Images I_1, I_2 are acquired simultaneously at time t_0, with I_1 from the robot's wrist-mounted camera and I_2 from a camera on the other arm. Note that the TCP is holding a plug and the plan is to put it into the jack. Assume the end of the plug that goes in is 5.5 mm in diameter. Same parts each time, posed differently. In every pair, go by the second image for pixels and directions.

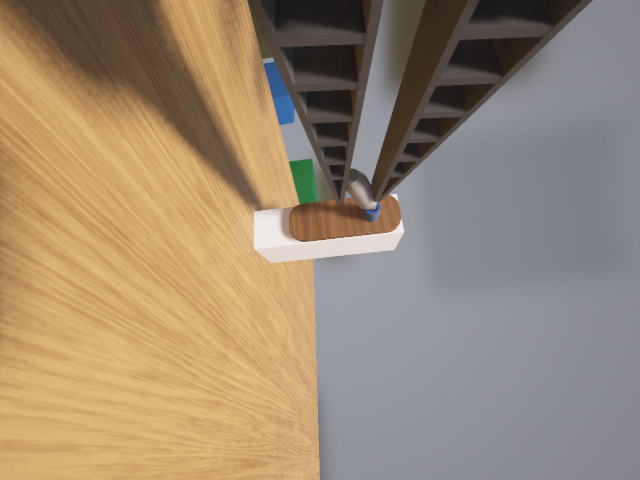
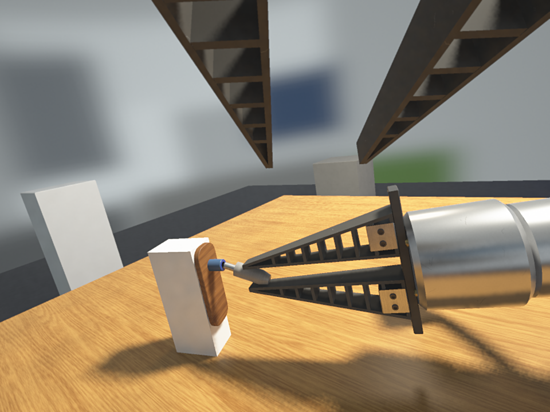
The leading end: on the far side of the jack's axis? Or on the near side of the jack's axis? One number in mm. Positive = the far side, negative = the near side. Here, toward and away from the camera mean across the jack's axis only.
0
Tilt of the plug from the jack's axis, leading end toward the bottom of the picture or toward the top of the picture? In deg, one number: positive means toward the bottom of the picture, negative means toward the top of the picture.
-17
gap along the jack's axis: 1 mm

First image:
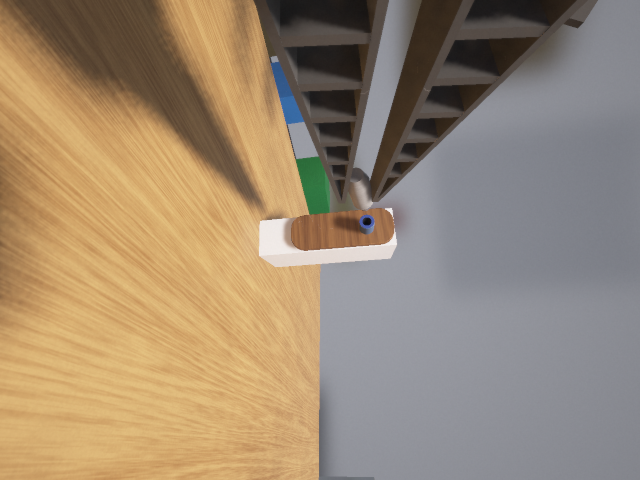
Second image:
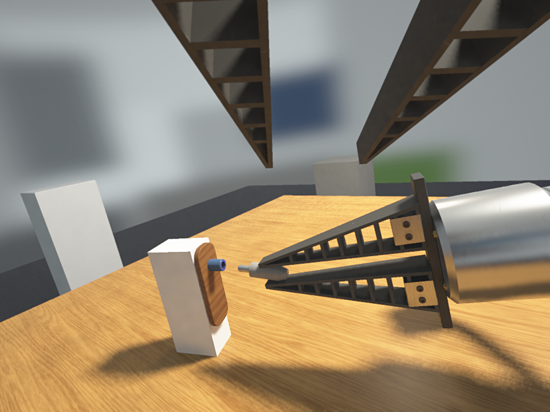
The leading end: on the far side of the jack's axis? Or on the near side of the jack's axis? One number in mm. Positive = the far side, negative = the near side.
-2
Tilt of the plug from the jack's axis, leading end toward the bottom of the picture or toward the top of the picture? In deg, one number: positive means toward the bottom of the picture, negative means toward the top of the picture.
-7
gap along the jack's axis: 16 mm

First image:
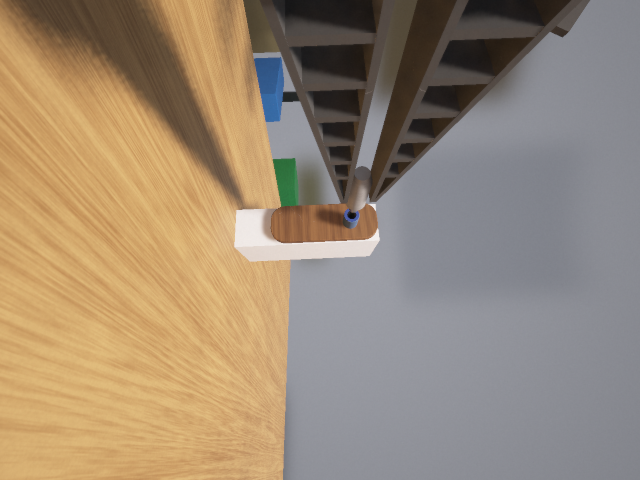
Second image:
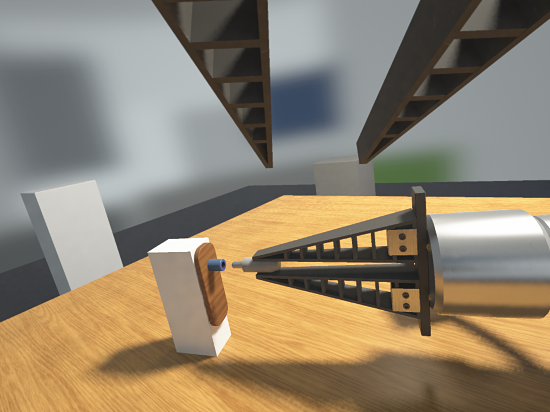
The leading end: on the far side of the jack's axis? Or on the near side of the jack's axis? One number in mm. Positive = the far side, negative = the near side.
0
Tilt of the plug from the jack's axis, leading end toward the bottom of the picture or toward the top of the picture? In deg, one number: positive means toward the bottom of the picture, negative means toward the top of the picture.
0
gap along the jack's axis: 9 mm
